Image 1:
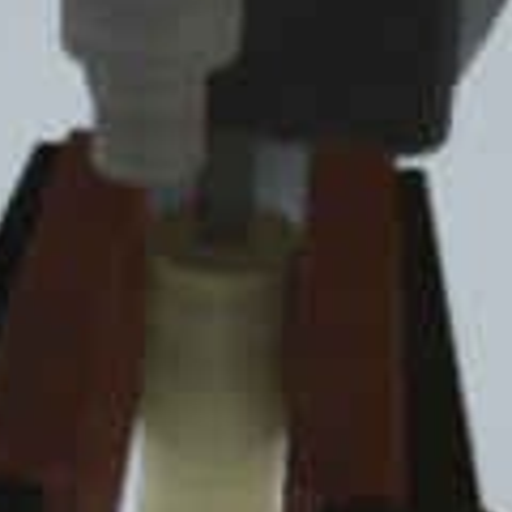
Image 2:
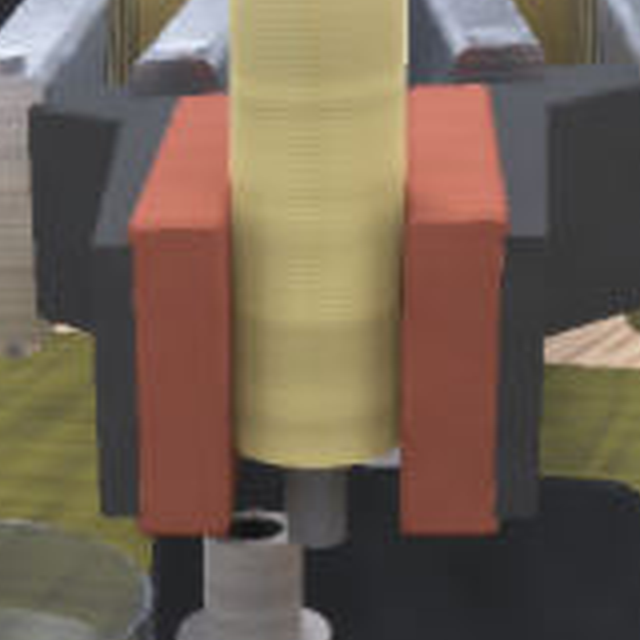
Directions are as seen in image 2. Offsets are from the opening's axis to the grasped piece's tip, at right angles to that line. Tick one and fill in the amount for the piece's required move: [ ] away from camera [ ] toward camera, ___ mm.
Away from camera, 7.4 mm
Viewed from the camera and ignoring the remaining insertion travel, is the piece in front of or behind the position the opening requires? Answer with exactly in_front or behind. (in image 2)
in_front
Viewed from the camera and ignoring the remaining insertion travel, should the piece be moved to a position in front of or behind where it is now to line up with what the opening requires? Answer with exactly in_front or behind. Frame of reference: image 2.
behind
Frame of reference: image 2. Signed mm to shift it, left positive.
4.4 mm
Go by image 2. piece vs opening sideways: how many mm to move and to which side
4.4 mm, left
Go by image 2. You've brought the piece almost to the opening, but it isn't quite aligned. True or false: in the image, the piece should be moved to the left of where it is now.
True
